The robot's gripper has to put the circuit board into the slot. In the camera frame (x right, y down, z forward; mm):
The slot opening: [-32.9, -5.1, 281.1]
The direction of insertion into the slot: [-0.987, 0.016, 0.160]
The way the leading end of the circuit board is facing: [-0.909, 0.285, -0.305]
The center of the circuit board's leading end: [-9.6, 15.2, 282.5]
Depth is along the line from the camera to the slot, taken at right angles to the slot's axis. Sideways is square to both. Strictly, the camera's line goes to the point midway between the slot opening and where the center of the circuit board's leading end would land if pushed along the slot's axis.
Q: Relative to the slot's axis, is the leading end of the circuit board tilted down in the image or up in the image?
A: down
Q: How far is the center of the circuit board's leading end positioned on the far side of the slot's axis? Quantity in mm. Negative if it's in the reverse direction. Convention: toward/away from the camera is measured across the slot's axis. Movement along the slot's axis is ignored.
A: 5.3
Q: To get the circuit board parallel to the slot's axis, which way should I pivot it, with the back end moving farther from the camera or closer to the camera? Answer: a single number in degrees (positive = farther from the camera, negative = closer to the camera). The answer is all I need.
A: -27.4
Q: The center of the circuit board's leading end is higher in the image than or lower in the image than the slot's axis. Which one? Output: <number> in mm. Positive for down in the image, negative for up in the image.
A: 20.6
